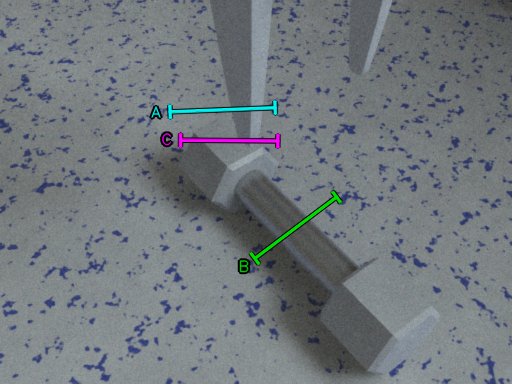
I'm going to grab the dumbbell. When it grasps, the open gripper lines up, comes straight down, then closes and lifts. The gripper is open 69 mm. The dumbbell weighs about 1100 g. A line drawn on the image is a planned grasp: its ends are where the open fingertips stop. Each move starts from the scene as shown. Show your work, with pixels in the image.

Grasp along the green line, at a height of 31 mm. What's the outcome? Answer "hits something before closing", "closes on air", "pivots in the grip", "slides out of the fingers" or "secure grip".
Open fingertips: (254, 258) and (336, 197)
Way in: clear.
The fingers overlap it by 5 mm from their tips.
They meet a corner or a slope.
That's too steep for friction to hold.
Answer: slides out of the fingers

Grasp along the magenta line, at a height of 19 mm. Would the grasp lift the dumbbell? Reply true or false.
Open fingertips: (180, 140) and (277, 140)
Way in: clear.
The fingers overlap it by 28 mm from their tips.
They meet a corner or a slope.
That's too steep for friction to hold.
Answer: false
